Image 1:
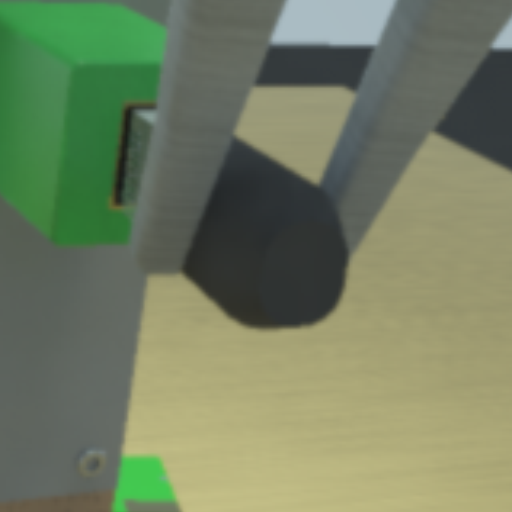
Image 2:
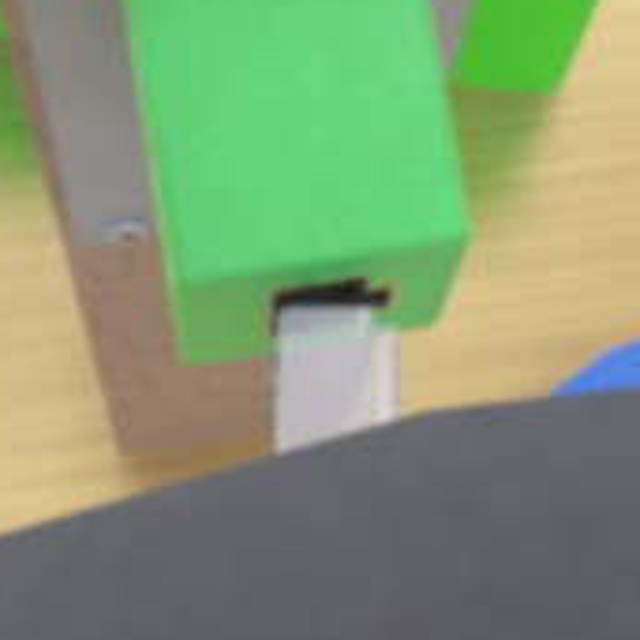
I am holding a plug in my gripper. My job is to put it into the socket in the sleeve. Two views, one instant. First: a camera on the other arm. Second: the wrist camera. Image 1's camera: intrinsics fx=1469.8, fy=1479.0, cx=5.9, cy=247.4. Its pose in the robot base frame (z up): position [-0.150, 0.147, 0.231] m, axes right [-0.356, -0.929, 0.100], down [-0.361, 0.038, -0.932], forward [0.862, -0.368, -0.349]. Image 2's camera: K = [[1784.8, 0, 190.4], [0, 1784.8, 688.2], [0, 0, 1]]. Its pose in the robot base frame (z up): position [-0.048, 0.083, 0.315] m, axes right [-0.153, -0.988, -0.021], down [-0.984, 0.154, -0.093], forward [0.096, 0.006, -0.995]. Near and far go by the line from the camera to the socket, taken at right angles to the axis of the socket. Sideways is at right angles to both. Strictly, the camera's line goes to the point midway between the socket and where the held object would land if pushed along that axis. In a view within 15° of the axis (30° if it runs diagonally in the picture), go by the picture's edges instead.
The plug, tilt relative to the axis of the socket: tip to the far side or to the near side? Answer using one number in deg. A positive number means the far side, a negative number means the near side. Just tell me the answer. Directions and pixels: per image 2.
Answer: 5
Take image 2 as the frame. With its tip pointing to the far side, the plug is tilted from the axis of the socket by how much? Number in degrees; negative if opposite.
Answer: 5
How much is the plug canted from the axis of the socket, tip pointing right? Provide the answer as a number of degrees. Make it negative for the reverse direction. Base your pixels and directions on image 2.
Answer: 8
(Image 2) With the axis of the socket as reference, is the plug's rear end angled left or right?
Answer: left
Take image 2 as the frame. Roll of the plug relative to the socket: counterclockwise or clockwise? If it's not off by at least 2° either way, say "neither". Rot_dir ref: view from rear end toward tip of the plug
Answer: neither
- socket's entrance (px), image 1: [146, 155]
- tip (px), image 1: [154, 162]
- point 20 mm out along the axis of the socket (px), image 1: [233, 216]
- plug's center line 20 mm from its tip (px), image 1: [218, 210]
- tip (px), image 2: [321, 335]
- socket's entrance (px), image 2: [317, 307]
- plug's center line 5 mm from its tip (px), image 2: [323, 399]
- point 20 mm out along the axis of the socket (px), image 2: [361, 567]
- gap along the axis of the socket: 2.1 mm
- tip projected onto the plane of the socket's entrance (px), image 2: [317, 308]
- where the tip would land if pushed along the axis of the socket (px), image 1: [146, 156]
